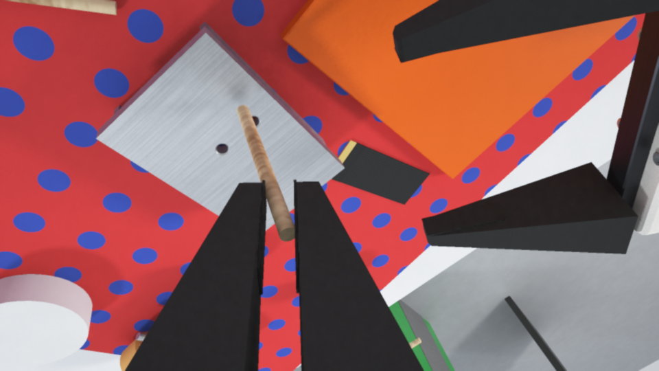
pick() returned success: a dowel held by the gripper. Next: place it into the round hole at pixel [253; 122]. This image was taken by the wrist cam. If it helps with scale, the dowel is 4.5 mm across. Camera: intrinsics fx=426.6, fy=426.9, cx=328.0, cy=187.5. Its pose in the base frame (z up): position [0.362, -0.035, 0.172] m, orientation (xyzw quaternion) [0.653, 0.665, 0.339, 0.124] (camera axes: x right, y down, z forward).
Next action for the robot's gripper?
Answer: Swing the dowel's back end 2 deg left and 2 deg away from the camera, pivoting on its tip. Move the dowel 2.6 mm right and 9.6 mm away from the camera. Then guide it straight in.
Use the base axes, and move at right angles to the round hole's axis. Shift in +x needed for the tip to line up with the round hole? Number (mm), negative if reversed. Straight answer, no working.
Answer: 8.7
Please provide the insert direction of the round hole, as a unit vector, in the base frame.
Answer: [0.00, 0.00, -1.00]
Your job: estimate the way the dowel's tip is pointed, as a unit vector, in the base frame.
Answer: [0.05, -0.03, -1.00]
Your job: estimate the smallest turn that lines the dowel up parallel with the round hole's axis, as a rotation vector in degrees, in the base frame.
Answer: [2, 3, 0]
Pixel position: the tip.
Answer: (242, 110)
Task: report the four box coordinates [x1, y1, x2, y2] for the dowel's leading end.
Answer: [236, 104, 248, 116]
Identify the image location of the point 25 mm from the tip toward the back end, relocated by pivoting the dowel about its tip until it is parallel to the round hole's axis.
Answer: (253, 147)
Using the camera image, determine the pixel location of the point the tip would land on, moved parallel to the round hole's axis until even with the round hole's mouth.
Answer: (240, 102)
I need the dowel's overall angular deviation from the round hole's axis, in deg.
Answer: 3
